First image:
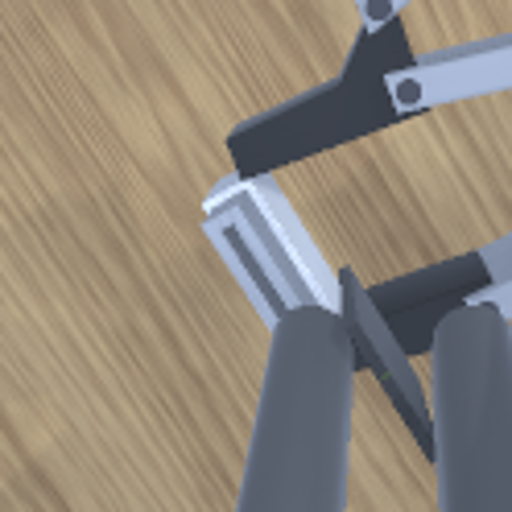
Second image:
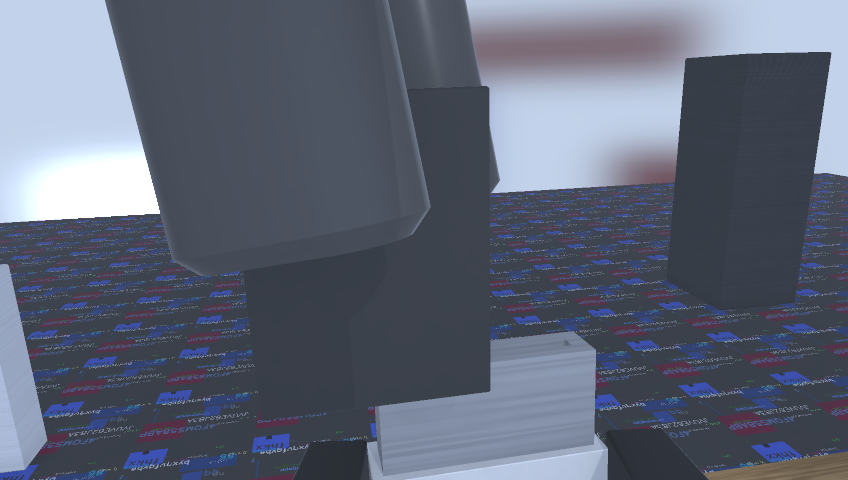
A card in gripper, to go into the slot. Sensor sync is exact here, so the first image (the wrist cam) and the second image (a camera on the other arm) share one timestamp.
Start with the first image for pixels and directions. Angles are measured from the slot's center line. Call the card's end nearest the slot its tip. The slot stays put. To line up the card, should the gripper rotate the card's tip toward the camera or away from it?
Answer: Rotate the tip 2° toward the camera.
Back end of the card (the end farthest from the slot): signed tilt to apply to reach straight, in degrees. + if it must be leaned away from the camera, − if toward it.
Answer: 2°
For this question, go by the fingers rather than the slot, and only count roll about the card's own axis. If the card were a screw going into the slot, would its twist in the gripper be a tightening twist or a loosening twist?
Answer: It would be a loosening twist of 30 degrees.
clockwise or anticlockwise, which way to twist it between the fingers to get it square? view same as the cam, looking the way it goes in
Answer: clockwise
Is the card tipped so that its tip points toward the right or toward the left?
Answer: Its tip points toward the left.
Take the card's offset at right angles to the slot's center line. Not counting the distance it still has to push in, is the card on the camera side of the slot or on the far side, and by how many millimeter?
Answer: On the far side, 4 mm.
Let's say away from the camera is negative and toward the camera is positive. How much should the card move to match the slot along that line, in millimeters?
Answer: +4 mm
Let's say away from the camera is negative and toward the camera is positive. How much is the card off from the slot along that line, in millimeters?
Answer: -4 mm
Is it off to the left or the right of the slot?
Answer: right
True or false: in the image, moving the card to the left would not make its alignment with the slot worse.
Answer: True
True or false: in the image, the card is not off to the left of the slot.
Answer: True
